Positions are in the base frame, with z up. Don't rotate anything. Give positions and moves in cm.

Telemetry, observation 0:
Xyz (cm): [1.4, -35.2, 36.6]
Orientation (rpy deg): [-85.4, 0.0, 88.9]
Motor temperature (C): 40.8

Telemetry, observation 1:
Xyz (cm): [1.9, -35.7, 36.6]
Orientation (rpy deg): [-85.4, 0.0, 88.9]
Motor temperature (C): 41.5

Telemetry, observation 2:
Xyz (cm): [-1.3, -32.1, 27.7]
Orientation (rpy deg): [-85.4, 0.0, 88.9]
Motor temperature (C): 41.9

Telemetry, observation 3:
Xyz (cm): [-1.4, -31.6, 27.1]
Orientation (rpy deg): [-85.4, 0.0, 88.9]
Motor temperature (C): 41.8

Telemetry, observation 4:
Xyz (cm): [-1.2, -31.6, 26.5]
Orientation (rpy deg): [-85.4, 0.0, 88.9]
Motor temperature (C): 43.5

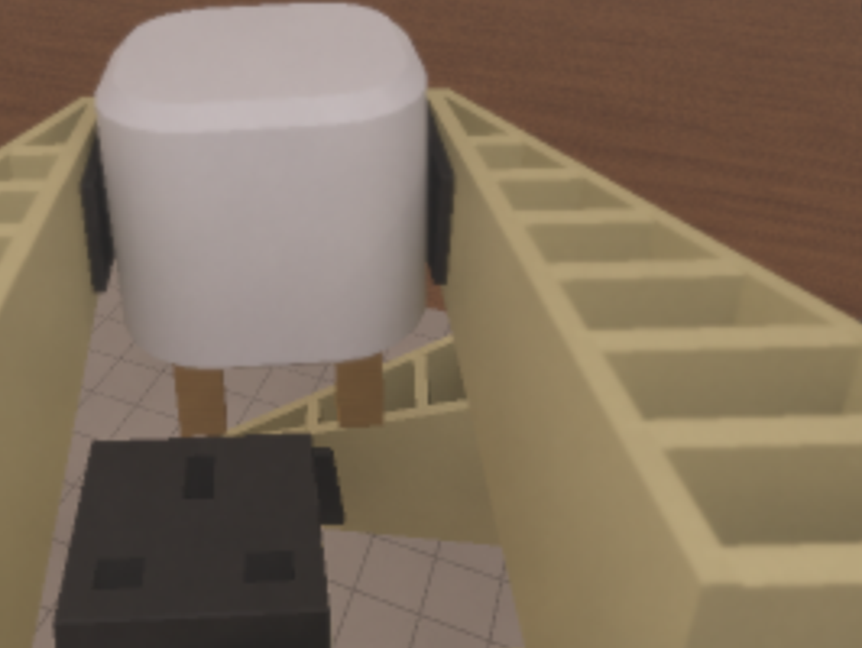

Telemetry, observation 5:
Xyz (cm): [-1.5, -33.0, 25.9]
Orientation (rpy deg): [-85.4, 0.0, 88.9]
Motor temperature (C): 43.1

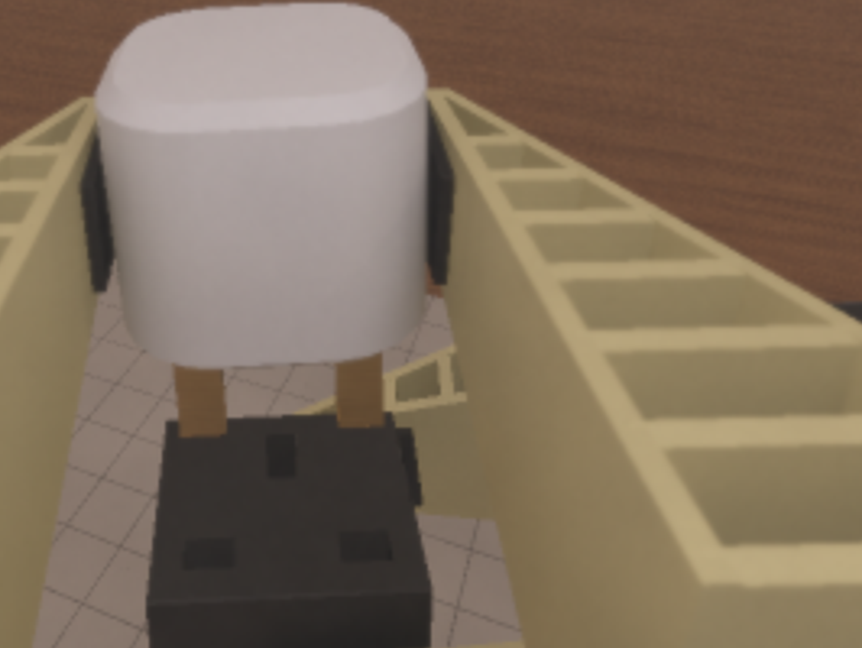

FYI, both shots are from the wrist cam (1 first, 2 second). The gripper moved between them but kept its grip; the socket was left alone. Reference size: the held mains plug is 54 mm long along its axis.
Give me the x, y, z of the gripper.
[-1.5, -33.0, 25.9]
